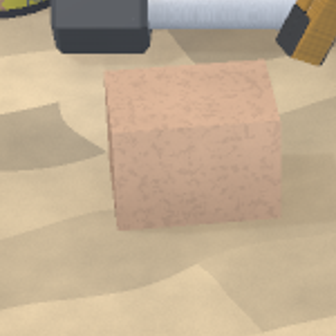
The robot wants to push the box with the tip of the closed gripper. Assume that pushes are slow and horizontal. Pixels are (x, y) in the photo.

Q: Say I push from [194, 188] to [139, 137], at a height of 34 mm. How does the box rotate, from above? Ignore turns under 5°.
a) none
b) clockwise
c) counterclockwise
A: b
